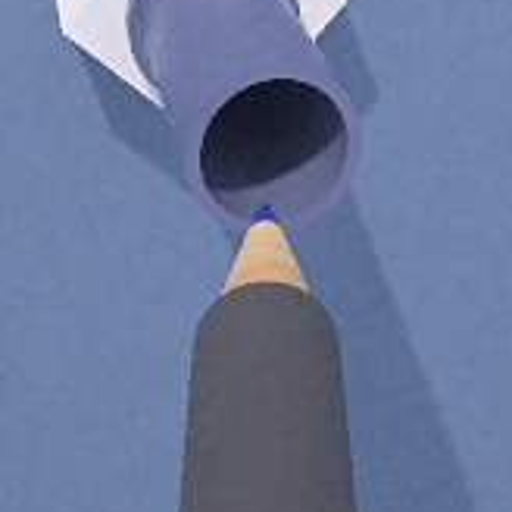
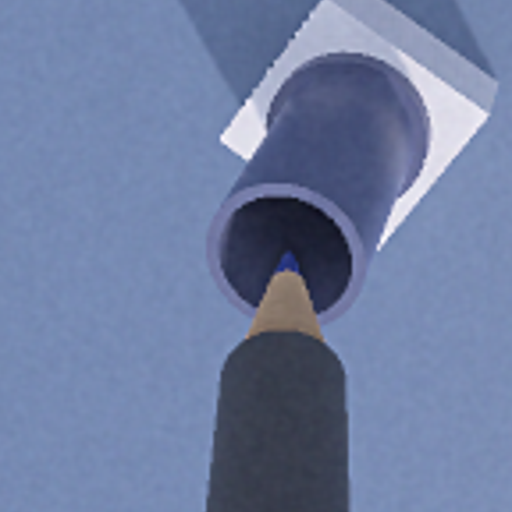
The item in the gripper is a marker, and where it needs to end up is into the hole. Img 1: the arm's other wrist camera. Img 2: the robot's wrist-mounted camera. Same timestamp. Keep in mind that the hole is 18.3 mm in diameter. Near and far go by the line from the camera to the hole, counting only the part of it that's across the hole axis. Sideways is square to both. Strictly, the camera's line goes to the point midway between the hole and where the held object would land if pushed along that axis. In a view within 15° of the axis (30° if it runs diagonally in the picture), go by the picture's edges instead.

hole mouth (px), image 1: (274, 151)
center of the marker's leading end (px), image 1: (265, 208)
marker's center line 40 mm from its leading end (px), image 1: (267, 426)
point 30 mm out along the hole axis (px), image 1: (340, 291)
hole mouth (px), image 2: (284, 257)
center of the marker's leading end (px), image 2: (288, 257)
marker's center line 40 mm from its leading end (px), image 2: (280, 445)
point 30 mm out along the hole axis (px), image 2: (224, 378)
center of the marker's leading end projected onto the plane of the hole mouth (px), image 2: (300, 234)
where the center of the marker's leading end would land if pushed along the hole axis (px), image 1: (253, 180)
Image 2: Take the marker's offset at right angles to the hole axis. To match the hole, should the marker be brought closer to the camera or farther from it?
Farther
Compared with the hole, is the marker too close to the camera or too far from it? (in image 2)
Too close
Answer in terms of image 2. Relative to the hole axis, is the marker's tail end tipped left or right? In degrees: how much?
right, 12°
